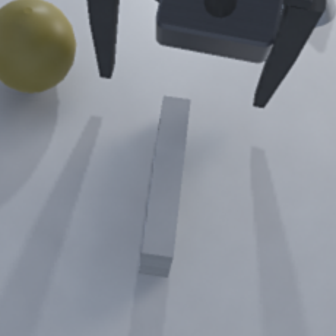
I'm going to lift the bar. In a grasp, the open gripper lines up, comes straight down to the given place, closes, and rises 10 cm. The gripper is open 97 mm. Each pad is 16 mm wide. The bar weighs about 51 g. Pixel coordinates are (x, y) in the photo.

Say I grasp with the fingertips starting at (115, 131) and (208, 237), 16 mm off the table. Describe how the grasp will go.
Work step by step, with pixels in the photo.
Way in: clear.
The fingers overlap it by 10 mm from their tips.
Width at the pads: 38 mm
Once gripped, the pads press on it head-on.
Weight: about 51 g
Center of mass: (165, 183), 6 mm horizontally from the middle of where it's gripped
The pads can hold that.
Answer: It's held firmly, and lifts cleanly.
